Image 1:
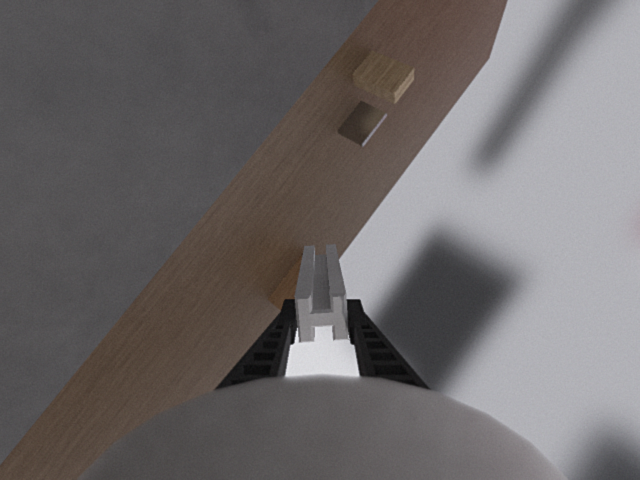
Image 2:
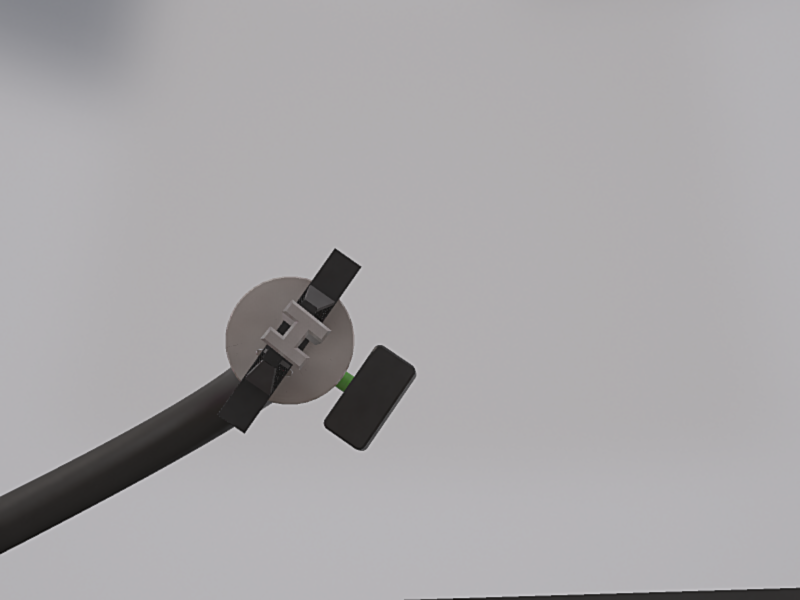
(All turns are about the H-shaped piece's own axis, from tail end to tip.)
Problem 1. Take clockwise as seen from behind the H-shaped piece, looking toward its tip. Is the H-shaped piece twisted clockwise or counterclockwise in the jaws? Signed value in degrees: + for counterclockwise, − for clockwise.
3.7

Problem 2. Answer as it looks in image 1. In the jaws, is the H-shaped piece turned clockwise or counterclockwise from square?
Counterclockwise

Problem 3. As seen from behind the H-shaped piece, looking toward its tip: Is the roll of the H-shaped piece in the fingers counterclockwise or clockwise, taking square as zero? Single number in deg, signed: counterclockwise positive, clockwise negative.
3.7

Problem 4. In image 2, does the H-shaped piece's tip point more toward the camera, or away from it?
Toward

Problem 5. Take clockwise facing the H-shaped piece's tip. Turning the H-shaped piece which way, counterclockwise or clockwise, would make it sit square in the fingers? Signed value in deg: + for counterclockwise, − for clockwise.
3.7
